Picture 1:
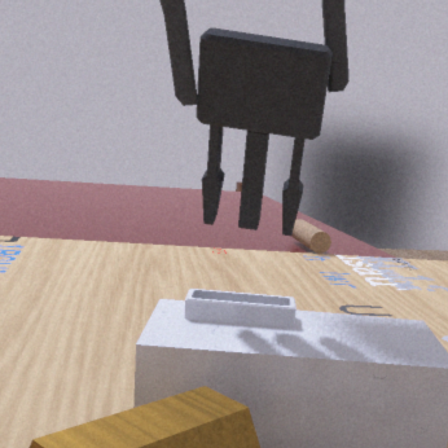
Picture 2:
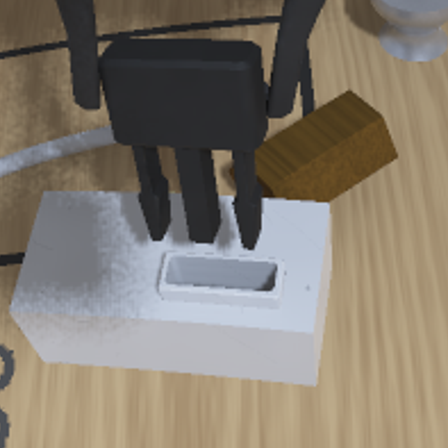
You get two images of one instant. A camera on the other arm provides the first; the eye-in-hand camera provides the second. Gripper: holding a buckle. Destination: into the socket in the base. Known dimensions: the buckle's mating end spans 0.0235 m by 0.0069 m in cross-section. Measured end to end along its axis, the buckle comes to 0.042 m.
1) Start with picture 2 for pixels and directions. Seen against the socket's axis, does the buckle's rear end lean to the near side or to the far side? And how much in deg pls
far side, 15 degrees
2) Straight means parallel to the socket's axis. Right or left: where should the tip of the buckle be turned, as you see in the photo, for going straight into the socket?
right
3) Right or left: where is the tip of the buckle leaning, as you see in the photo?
left
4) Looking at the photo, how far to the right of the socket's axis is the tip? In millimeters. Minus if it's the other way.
-1.0
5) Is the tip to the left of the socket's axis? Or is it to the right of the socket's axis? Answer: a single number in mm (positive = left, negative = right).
1.0
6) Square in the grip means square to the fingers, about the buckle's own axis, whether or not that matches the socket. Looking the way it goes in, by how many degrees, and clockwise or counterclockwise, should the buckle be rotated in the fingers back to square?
It should be rotated 15° counterclockwise back to square.
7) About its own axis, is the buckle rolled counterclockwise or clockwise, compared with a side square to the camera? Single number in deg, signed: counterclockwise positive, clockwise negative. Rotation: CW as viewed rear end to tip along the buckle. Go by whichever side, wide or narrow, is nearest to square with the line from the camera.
-20
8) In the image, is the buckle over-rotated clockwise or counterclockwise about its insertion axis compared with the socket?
clockwise
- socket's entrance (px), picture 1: (241, 297)
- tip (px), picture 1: (249, 224)
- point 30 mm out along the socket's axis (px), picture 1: (251, 174)
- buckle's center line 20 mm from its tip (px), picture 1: (257, 143)
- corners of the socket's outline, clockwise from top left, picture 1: (194, 289), (289, 297), (291, 306), (190, 297)
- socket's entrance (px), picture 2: (220, 273)
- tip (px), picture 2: (206, 233)
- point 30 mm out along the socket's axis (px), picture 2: (200, 190)
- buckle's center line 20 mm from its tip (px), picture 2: (193, 153)
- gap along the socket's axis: 18.1 mm
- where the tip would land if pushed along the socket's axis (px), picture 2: (218, 280)
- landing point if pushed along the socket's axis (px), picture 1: (243, 295)
